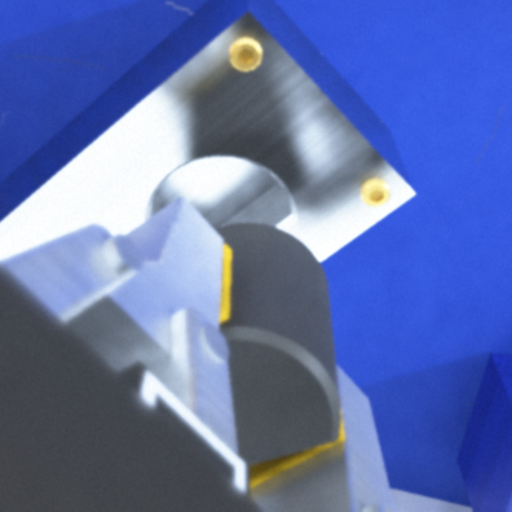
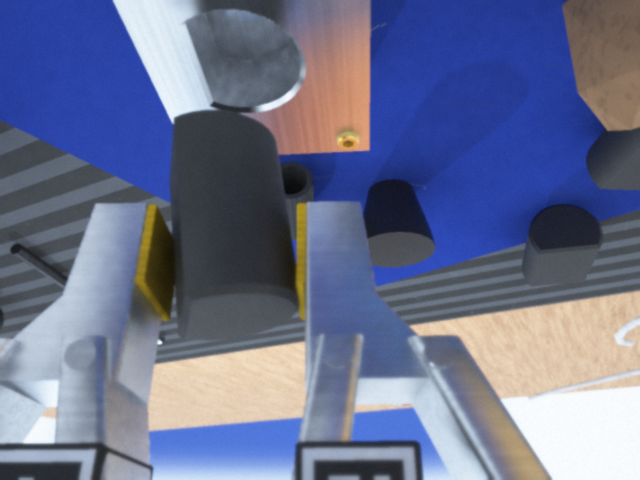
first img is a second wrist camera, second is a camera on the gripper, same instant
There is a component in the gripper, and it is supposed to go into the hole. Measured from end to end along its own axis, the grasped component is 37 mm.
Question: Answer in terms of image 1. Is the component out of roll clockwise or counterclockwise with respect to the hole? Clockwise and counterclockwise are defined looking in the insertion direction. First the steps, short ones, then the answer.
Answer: Across its leading end, its midline runs from [185, 312] to [317, 270]
Matched to the hole, that would run from [197, 331] to [304, 250]
So it's rolled about 20° clockwise
Answer: Clockwise
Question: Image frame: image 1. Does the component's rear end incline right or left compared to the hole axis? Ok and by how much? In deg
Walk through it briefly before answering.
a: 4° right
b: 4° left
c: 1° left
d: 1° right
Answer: Leading end at [250, 291]
30 mm back along its center line: [241, 392]
If it were straight, that would be at [255, 419]
The difference has a component of 13.7 px left
At about 7.03 px/mm, that's 13.7 / 7.03 = 1.9 mm
Its rear end leans asin(1.9 / 30) = 4° that way, so its leading end points right
Answer: b
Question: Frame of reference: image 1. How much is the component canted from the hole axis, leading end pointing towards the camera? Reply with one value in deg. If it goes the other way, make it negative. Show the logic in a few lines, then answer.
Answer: If it were straight, the component would be seen about 37° from end-on
It's seen about 28° from end-on
Its rear end leans 37 - 28 = 9° closer to the camera, so its leading end points farther from the camera
Answer: -9
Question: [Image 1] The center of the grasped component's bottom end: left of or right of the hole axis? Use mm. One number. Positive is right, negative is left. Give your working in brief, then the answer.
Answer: Leading end at [250, 291], hole at [220, 223]
Gap along the axis ≈ 19.6 mm
Pushed straight in, it lands at [247, 231]
Its miss has a component of 26.7 px right
Scale that way ≈ 5.11 px/mm
Offset = 26.7 / 5.11 = 5.2 mm
Answer: +5.2
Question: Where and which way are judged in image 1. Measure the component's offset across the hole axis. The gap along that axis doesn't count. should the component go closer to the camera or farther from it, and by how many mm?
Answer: closer to the camera, 1.8 mm
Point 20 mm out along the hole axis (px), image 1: [220, 285]
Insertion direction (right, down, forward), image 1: [0.01, -0.44, 0.90]
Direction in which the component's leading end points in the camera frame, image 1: [0.08, -0.30, 0.95]
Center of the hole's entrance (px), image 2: [236, 67]
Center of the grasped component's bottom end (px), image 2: [210, 149]
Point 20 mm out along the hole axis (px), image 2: [230, 141]
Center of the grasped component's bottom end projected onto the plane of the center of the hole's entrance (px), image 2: [218, 77]
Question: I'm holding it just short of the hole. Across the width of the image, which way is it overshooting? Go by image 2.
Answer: To the left.
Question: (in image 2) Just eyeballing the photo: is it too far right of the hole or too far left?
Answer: It's too far left.
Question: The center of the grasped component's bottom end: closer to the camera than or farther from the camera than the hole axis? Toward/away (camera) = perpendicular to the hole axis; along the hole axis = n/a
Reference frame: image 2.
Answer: Farther
